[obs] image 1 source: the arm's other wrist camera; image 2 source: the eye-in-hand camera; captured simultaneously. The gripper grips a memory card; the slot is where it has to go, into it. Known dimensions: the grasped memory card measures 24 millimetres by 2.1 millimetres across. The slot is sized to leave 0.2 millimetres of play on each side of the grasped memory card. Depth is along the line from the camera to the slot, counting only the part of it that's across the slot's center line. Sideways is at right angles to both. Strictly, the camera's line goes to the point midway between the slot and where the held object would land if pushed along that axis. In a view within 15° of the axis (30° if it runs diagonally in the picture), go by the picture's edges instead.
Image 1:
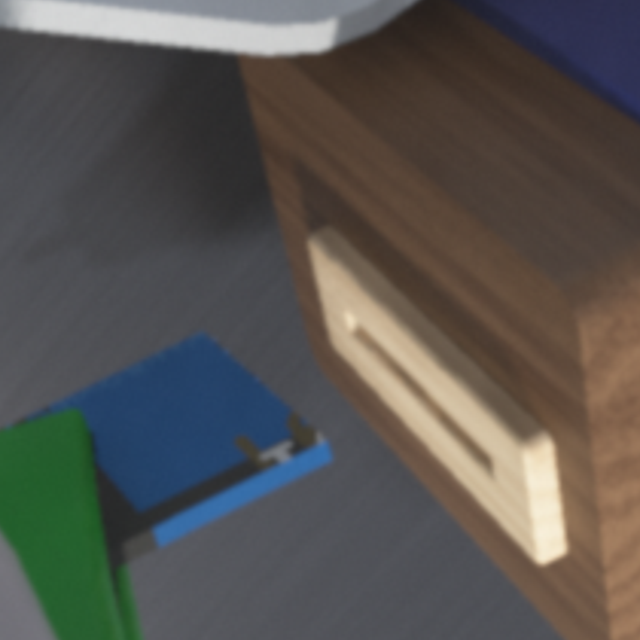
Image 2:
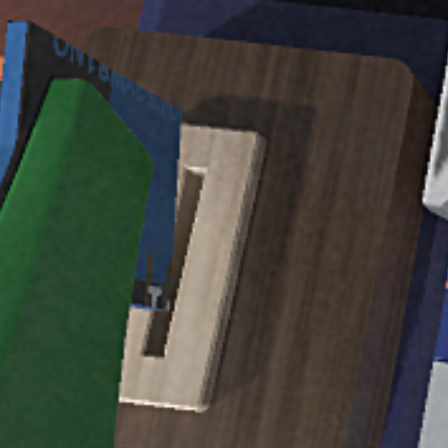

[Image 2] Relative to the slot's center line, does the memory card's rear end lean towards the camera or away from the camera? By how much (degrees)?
towards, 3 degrees

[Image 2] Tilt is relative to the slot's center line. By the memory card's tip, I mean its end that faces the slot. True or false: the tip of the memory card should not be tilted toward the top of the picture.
True

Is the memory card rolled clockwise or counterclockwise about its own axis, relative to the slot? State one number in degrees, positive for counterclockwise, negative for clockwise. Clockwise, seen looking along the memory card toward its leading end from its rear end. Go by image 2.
8

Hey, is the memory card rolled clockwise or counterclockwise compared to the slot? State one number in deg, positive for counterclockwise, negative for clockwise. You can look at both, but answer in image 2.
8

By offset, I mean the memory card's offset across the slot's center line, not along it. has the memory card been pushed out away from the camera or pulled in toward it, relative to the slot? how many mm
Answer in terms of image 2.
pulled in toward the camera, 3 mm

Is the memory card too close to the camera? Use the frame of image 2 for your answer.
Yes.
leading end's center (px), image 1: (264, 390)
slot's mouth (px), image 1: (415, 390)
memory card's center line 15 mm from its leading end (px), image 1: (119, 462)
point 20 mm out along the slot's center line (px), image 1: (222, 489)
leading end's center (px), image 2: (167, 209)
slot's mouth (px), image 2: (174, 260)
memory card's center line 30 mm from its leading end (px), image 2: (18, 153)
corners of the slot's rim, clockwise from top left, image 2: (186, 168), (204, 170), (162, 355), (142, 353)
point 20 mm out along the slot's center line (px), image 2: (86, 229)
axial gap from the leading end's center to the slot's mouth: 12 mm
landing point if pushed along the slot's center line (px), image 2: (214, 230)
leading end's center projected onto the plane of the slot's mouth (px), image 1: (383, 330)

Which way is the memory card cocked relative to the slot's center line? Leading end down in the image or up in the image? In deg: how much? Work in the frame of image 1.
0 degrees
